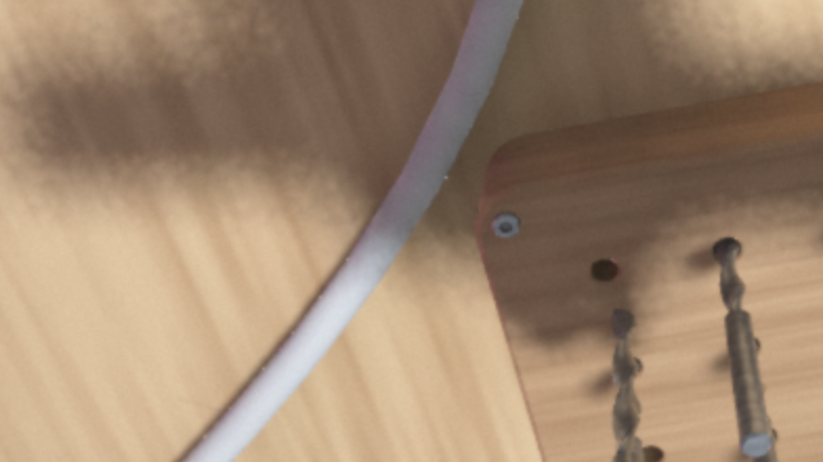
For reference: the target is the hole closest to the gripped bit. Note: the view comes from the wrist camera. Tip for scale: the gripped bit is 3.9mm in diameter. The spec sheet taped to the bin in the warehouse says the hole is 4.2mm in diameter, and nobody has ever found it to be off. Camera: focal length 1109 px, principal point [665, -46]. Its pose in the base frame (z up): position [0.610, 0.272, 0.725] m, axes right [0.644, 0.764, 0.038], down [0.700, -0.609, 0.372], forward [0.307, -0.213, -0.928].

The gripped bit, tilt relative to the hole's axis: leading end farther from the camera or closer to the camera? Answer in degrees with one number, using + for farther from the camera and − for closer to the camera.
0

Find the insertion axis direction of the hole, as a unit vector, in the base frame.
[0.00, 0.00, -1.00]

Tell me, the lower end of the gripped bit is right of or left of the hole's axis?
Right

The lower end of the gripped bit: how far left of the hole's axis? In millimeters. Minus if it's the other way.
-3.1

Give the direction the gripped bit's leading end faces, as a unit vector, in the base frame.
[0.00, 0.00, -1.00]

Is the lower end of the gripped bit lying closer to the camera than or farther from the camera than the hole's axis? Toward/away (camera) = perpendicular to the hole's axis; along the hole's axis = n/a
Farther

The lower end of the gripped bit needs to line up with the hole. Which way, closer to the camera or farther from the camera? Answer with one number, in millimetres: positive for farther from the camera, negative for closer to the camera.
-6.2

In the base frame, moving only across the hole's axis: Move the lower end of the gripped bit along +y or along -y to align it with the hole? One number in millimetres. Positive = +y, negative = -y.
1.8

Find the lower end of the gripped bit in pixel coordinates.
[624, 314]

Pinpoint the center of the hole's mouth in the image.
[604, 271]

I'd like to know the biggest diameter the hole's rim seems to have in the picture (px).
28 px

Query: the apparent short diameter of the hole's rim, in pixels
23 px

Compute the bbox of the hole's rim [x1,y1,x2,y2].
[590, 260, 618, 283]

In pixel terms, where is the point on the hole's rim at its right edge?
[618, 271]

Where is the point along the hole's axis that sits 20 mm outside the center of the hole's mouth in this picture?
[602, 366]

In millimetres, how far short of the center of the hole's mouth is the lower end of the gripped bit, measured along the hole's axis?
2.3 mm

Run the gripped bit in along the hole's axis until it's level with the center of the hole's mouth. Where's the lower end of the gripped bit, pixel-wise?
[624, 304]
